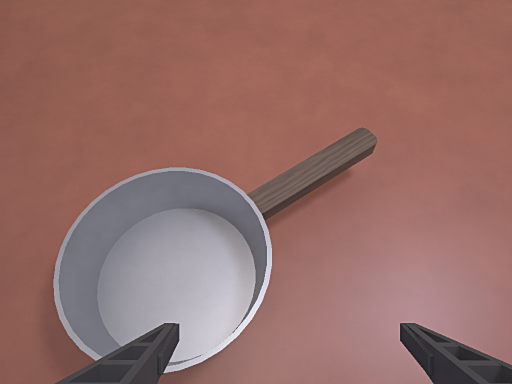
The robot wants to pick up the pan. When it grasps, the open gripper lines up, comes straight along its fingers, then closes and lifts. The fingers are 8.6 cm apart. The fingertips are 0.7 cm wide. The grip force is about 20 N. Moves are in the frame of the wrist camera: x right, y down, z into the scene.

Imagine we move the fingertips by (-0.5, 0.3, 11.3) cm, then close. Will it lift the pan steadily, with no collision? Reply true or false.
false
